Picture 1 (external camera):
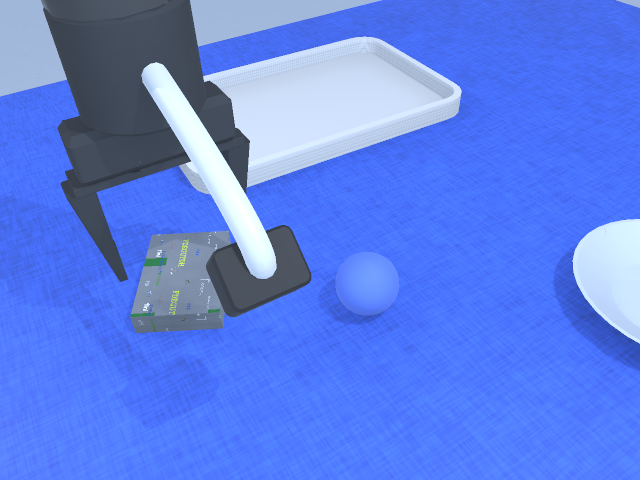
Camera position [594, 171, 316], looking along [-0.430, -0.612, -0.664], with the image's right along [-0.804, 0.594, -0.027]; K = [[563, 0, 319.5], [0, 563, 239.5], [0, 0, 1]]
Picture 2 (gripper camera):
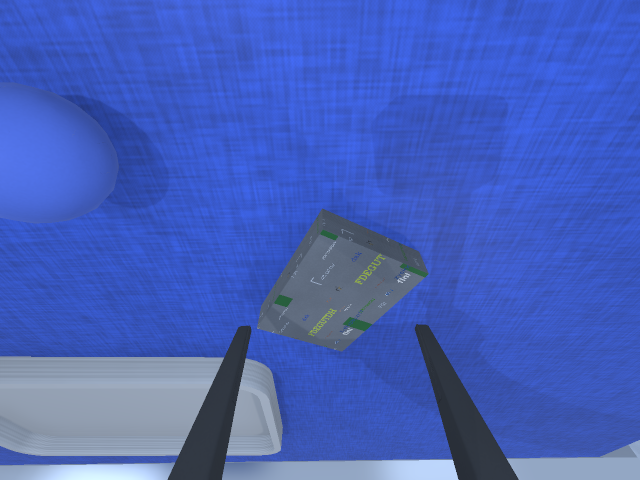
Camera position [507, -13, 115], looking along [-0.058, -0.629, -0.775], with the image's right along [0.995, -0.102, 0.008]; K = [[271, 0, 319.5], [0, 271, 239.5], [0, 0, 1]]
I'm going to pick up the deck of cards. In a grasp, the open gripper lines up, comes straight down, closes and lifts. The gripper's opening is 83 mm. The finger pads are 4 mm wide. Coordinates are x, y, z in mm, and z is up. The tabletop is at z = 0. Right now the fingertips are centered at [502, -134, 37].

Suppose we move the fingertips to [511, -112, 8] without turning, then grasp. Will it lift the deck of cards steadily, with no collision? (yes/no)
no
